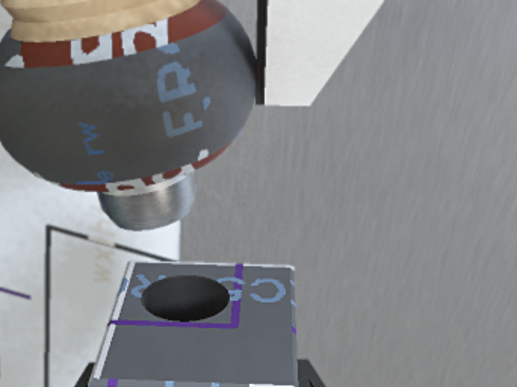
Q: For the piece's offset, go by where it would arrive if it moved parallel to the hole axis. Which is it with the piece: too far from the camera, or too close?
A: Too close to the camera, 6.2 mm.
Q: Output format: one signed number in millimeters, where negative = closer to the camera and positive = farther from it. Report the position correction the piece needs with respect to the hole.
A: 6.2
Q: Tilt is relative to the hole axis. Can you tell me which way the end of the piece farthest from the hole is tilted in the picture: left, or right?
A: Left
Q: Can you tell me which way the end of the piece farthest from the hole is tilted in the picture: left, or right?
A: Left
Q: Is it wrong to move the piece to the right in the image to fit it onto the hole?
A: No
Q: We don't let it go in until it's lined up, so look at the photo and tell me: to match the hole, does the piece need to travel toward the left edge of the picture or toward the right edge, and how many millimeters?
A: Toward the right edge, 5.4 mm
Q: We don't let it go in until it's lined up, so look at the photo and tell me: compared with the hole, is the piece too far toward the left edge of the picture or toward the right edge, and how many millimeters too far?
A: Toward the left edge, 5.4 mm
